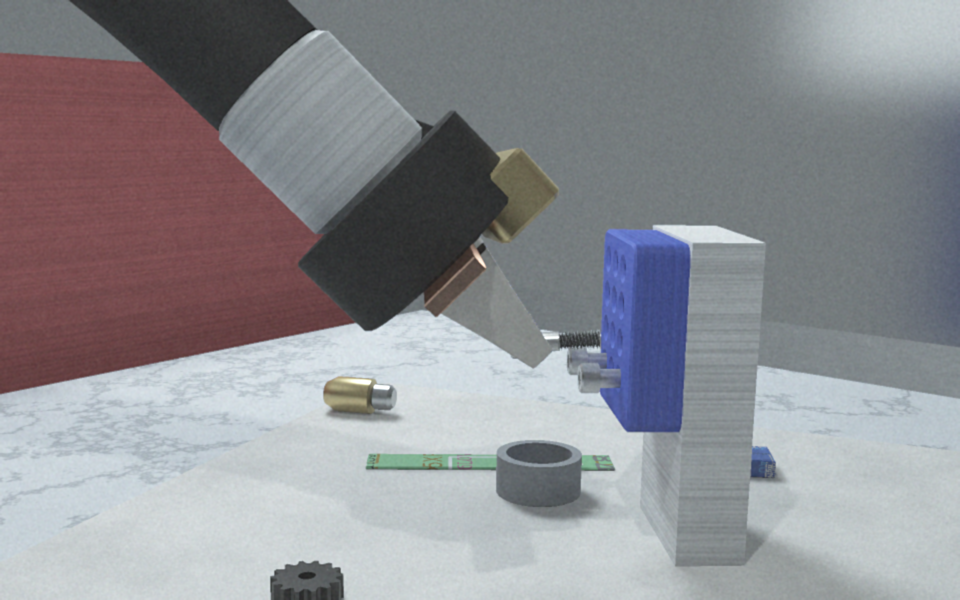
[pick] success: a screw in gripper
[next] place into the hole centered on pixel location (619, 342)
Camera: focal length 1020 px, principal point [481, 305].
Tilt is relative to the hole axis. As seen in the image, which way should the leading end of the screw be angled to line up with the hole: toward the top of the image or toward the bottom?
bottom
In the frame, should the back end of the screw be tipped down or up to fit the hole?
up
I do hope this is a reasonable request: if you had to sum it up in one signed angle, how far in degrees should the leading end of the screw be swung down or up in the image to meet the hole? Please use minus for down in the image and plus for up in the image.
-3°
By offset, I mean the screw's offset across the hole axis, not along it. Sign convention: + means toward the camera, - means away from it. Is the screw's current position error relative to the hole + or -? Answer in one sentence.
The error is +.
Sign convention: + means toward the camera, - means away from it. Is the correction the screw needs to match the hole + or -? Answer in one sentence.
The correction is -.
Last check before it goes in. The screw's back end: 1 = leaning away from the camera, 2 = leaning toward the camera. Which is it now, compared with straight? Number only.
1
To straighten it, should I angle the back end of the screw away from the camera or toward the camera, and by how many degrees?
Toward the camera, 8 degrees
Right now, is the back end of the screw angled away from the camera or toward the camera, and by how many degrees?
Away from the camera, 8 degrees
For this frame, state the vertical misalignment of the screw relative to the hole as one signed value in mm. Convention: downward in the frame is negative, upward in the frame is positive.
+1.2 mm
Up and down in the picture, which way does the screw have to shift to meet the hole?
Down
